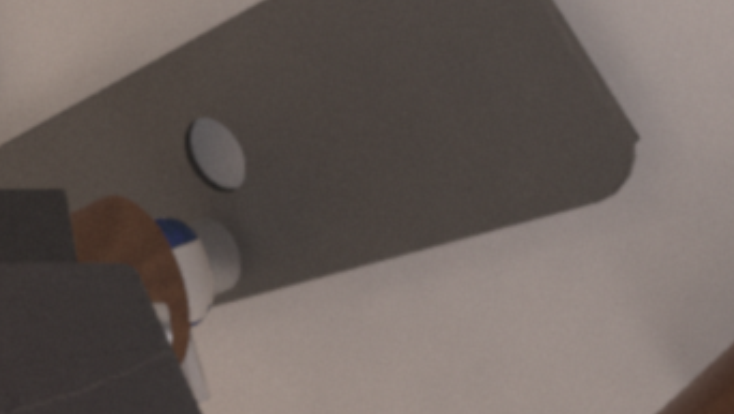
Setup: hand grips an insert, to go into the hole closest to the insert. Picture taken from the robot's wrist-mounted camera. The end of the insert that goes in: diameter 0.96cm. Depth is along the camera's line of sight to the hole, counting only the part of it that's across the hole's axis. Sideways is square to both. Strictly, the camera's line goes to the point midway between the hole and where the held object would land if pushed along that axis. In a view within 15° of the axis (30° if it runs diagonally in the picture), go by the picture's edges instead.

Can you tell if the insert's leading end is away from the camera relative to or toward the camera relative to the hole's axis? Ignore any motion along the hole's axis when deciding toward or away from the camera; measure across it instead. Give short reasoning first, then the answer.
Tip at (217, 252), hole at (213, 155)
Gap along the axis ≈ 1.3 mm
Pushed straight in, it lands at (222, 248)
Its miss has a component of 42.4 px away from the camera
Scale that way ≈ 4.86 px/mm
Offset = 42.4 / 4.86 = 8.7 mm
Final answer: away
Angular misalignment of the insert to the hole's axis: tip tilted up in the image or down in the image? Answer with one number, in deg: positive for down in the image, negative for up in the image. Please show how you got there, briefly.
Tip at (217, 252)
10 mm back along its center line: (163, 273)
If it were straight, that would be at (171, 285)
The difference has a component of 14.8 px up in the image
At about 8.13 px/mm, that's 14.8 / 8.13 = 1.8 mm
Its rear end leans asin(1.8 / 10) = 10° that way, so its tip points down in the image
Final answer: 10
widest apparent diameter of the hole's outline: 80 px
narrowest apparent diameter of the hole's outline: 52 px
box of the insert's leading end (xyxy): [195, 218, 240, 286]
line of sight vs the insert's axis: 51°
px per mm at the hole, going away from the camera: 5.0
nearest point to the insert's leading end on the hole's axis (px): (208, 158)
